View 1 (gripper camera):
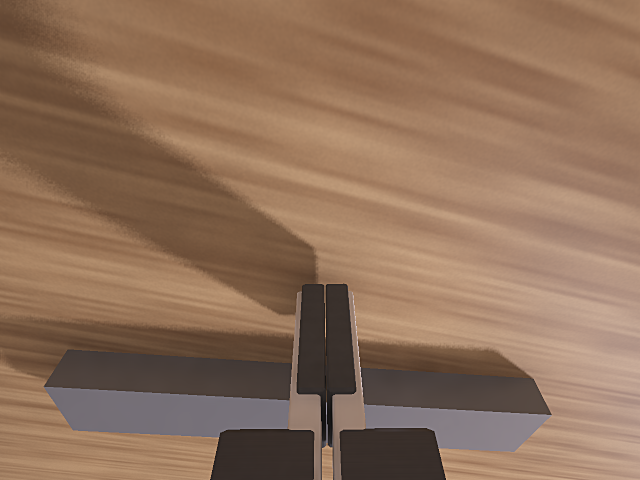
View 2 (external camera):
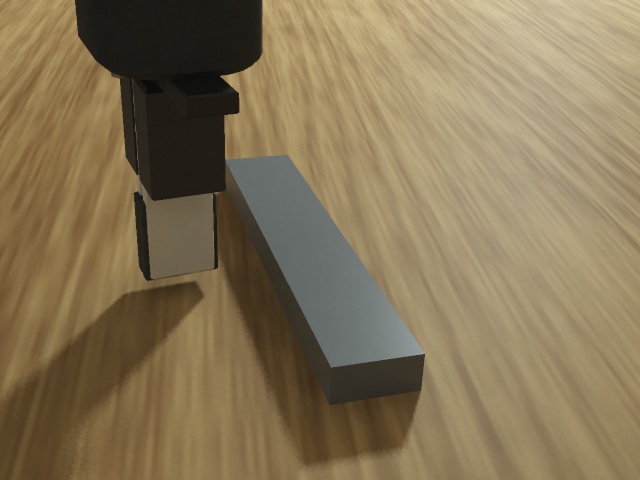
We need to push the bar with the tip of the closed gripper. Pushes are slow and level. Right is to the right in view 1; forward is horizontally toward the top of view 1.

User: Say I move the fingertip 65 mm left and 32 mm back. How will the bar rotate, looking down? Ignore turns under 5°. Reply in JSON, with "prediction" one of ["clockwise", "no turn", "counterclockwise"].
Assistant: {"prediction": "counterclockwise"}
